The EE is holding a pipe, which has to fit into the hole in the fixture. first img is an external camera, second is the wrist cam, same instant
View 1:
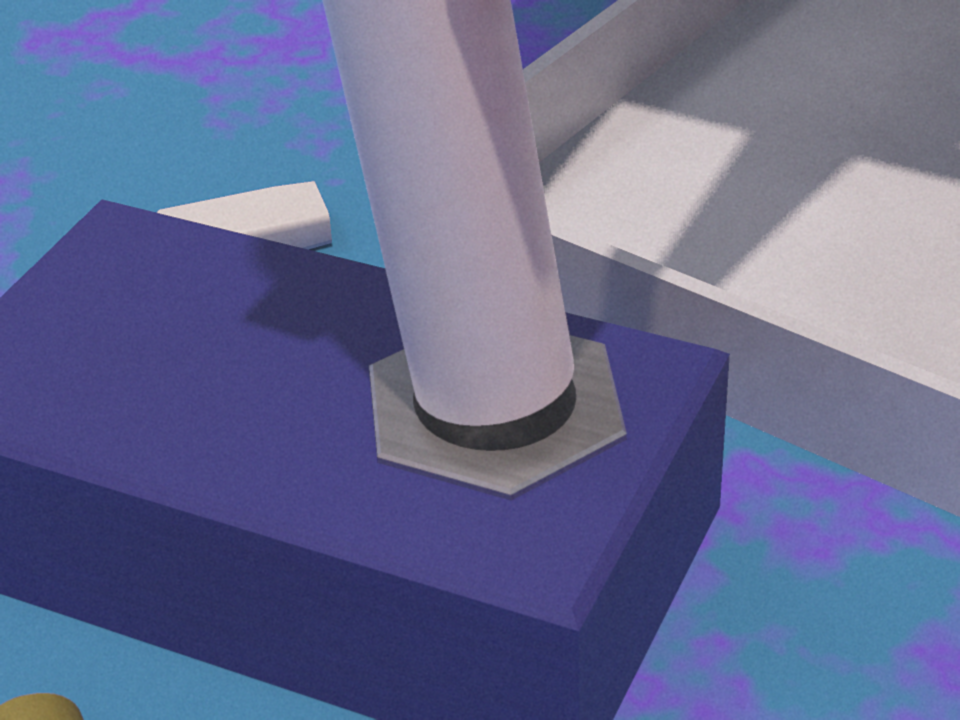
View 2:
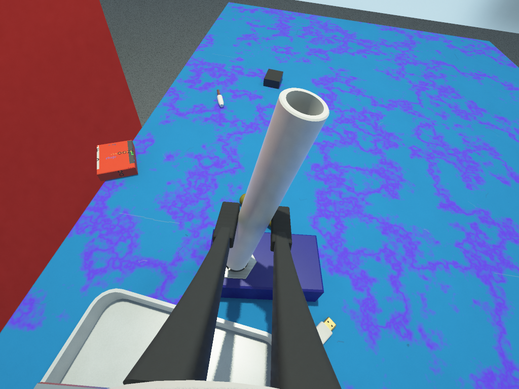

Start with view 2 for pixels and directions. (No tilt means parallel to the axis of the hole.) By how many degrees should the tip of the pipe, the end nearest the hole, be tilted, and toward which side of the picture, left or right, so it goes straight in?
9° to the right
